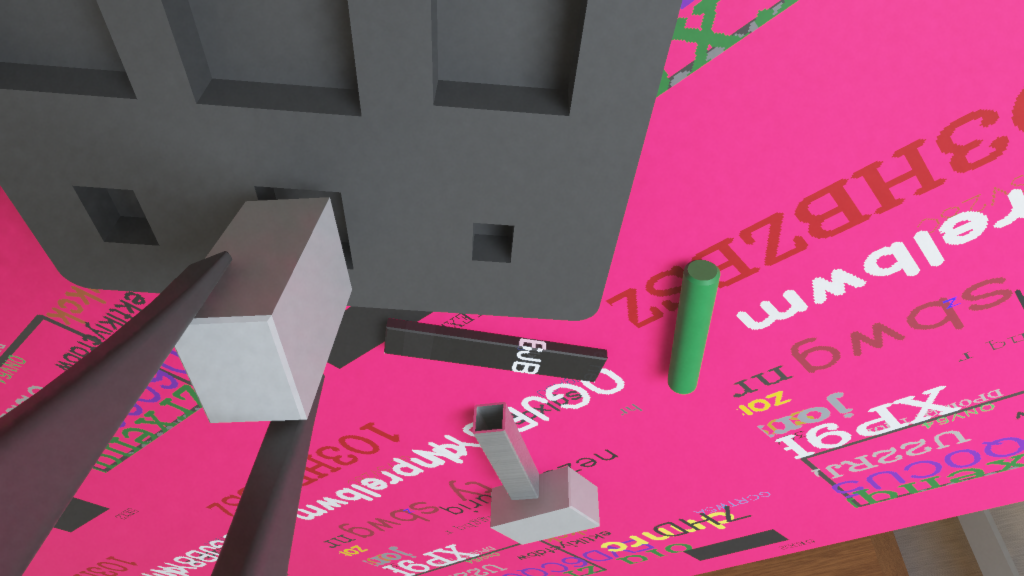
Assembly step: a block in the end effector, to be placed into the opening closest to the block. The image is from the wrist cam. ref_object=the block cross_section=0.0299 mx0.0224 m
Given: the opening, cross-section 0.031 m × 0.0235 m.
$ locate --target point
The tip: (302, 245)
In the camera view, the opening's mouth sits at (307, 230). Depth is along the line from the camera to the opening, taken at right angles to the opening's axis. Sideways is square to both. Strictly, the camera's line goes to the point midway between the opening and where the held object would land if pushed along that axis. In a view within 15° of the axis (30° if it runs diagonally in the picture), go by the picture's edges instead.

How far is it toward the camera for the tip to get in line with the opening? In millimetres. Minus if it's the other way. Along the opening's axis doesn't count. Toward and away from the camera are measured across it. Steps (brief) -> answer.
Tip at (302, 245), opening at (307, 230)
Gap along the axis ≈ 9.1 mm
Pushed straight in, it lands at (309, 223)
Its miss has a component of 7.6 px toward the camera
Scale that way ≈ 2.38 px/mm
Offset = 7.6 / 2.38 = 3.2 mm
=> -3.2
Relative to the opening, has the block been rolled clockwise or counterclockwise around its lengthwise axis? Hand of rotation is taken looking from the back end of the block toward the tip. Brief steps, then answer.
Across its tip, its midline runs from (265, 247) to (339, 244)
Matched to the opening, that would run from (264, 243) to (339, 248)
So it's rolled about 7° counterclockwise
=> Counterclockwise
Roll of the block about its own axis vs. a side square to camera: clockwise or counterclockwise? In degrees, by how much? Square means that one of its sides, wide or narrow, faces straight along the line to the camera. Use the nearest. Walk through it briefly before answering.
Across its tip, its midline runs from (265, 247) to (339, 244)
Square to the camera, that would run from (266, 228) to (336, 262)
So it's rolled about 35° counterclockwise
=> Counterclockwise, 35°
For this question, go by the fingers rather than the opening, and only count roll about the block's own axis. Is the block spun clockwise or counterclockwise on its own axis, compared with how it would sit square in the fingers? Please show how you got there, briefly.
Across its tip, its midline runs from (265, 247) to (339, 244)
Square in the fingers, that would run from (271, 257) to (334, 233)
So it's rolled about 19° clockwise
=> Clockwise
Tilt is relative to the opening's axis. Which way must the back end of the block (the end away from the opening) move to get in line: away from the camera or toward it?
Away from the camera
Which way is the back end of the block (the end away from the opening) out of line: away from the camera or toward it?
Toward it
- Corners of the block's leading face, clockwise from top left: (251, 202), (327, 198), (349, 285), (278, 288)
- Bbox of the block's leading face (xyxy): [251, 198, 349, 288]
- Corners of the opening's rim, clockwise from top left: (254, 186), (340, 192), (353, 269), (277, 264)
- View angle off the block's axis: 36°
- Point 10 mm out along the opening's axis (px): (298, 255)
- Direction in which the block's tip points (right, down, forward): [0.00, -0.58, 0.81]
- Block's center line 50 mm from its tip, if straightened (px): (248, 401)
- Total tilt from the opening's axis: 13°
